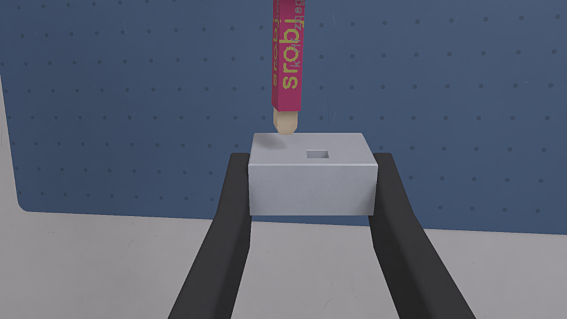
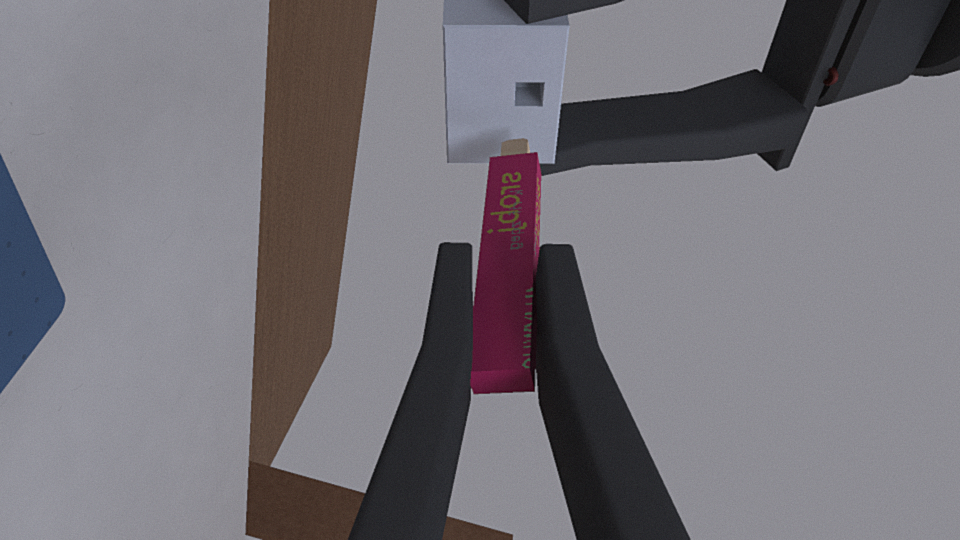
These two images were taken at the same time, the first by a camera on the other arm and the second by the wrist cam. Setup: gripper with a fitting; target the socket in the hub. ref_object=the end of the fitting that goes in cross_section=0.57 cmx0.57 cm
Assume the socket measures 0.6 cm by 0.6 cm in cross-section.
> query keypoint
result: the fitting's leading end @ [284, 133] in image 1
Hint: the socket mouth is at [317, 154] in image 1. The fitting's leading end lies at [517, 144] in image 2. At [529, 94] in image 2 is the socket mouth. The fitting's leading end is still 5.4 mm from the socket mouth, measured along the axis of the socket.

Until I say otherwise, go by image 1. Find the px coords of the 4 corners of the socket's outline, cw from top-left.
[306, 150], [326, 150], [328, 158], [307, 158]

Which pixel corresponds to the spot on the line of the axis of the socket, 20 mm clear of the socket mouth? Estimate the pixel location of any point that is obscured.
[319, 85]

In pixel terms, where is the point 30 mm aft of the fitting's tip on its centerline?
[287, 23]

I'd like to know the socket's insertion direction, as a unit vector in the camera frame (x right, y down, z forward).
[0.00, 0.92, 0.40]

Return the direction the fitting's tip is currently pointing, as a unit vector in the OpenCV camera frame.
[-0.02, 0.95, 0.31]

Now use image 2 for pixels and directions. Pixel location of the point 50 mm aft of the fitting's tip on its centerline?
[505, 319]

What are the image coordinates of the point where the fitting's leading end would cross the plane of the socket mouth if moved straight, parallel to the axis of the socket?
[516, 130]

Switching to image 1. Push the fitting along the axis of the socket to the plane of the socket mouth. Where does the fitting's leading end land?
[284, 150]

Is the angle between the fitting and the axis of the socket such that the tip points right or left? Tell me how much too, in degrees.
left, 1°

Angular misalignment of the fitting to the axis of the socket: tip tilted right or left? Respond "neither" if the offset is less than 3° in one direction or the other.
neither

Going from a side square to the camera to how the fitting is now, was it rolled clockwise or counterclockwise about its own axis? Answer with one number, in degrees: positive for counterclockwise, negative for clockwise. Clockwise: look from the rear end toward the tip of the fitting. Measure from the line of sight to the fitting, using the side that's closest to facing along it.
+12

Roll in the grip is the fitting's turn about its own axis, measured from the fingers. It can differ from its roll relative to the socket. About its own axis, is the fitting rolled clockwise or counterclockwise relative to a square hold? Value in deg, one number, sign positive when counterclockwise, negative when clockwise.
+13

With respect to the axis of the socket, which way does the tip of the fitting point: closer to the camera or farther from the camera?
closer

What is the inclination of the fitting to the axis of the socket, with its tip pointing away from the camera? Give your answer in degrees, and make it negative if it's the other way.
-5

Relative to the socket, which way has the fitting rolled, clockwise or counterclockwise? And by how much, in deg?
counterclockwise, 12°

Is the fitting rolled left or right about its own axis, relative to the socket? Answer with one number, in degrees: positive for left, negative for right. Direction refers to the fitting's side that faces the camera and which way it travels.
-12

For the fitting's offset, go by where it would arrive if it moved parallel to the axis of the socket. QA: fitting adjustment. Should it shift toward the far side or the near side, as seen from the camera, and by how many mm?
Near side, 2 mm

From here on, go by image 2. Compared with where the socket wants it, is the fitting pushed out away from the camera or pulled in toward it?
Pushed out
